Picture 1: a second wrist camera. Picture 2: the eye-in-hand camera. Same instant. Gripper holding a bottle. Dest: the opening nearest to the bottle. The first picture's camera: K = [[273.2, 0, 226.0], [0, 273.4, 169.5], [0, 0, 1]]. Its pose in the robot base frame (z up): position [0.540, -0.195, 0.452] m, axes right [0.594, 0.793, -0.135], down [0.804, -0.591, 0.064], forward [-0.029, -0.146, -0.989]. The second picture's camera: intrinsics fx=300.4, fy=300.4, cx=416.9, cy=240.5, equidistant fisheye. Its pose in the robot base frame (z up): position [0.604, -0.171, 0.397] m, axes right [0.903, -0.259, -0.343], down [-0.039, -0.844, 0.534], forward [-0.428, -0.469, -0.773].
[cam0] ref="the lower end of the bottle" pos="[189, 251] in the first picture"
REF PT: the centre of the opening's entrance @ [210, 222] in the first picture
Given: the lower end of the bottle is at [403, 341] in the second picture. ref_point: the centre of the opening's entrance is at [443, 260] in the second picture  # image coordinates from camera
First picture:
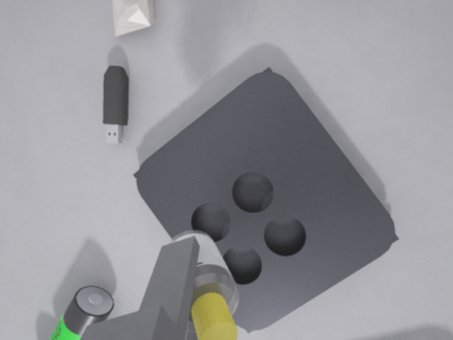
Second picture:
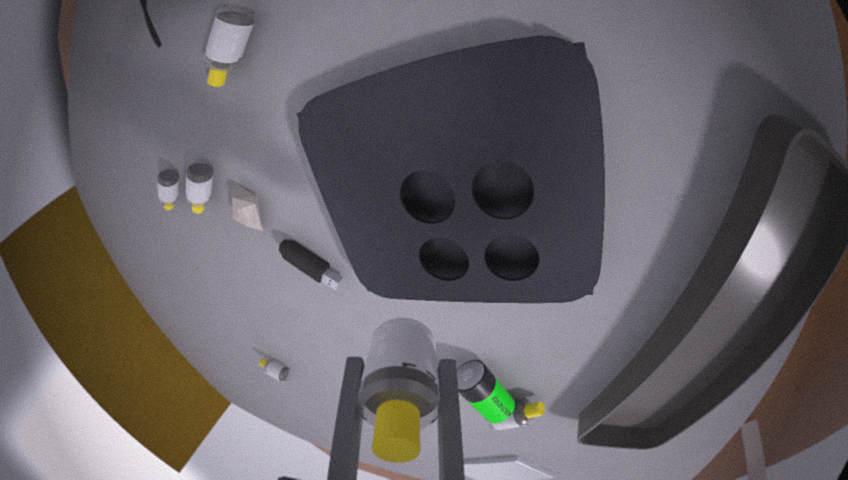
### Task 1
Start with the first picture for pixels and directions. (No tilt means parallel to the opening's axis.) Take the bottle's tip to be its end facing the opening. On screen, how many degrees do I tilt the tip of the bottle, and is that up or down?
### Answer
10.7°, down
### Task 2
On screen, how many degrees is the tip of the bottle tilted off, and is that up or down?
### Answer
10.7°, up
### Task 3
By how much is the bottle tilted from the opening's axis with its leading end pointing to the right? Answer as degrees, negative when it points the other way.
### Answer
-25.2
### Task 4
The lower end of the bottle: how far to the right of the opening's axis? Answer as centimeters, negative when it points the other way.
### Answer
0.04
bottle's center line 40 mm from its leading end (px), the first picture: [213, 322]
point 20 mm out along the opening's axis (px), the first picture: [203, 232]
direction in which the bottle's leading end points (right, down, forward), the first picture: [-0.30, -0.24, 0.92]
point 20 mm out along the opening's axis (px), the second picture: [429, 288]
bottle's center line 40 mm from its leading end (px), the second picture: [397, 431]
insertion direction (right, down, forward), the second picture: [0.34, -0.53, 0.77]
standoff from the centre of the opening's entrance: 4.91 cm
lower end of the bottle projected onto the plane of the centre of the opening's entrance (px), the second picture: [443, 259]
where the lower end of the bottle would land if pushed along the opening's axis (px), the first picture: [211, 222]
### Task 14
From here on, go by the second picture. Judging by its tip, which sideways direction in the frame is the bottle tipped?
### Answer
Left
